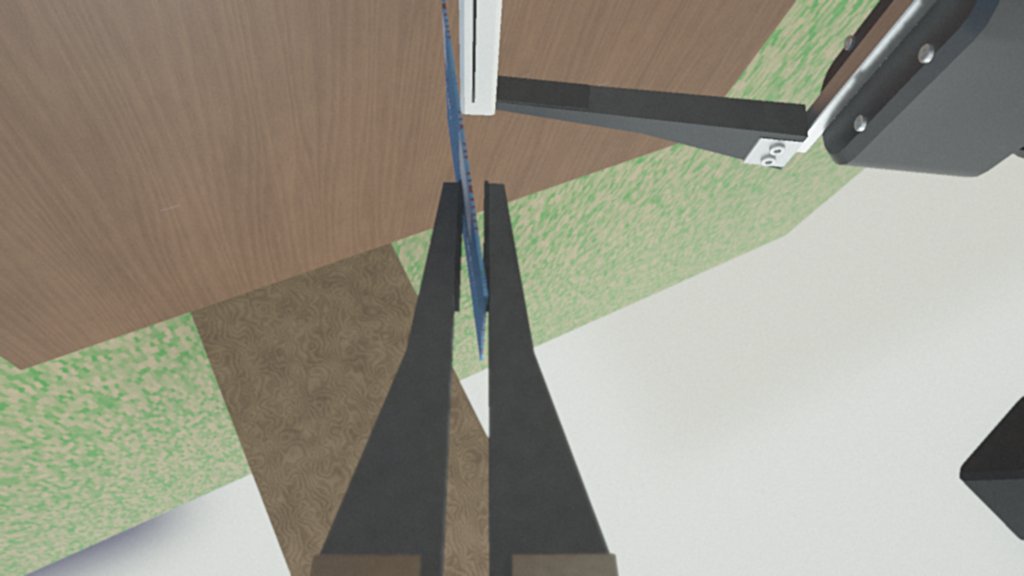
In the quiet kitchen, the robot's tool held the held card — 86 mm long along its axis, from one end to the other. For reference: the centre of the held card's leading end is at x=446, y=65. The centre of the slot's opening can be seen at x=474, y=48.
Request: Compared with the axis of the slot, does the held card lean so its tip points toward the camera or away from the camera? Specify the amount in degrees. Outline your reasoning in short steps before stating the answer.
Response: If it were straight, the held card would be seen about 51° from end-on
It's seen about 50° from end-on
Its tail end leans 51 - 50 = 1° toward the camera, so its tip points away from the camera
Answer: 1° away
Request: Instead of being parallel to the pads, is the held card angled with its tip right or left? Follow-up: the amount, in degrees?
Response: 8° left
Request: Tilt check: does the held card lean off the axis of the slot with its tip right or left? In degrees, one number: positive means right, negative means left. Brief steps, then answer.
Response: Tip at x=446, y=65
50 mm back along its center line: x=466, y=210
If it were straight, that would be at x=440, y=212
The difference has a component of 25.8 px right
At about 3.61 px/mm, that's 25.8 / 3.61 = 7.1 mm
Its tail end leans asin(7.1 / 50) = 8° that way, so its tip points left
Answer: -8
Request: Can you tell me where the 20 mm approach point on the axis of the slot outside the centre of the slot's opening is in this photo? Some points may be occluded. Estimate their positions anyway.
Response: x=473, y=103
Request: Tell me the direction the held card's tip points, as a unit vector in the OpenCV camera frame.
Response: [-0.15, -0.92, 0.35]
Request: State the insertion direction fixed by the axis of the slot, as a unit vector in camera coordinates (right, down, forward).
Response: [0.00, -0.94, 0.35]
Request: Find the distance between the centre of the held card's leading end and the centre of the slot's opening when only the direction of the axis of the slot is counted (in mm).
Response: 6.2
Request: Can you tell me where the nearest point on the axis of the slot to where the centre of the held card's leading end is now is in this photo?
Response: x=473, y=65
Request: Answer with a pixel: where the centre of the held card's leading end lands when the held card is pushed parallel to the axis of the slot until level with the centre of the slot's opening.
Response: x=446, y=49
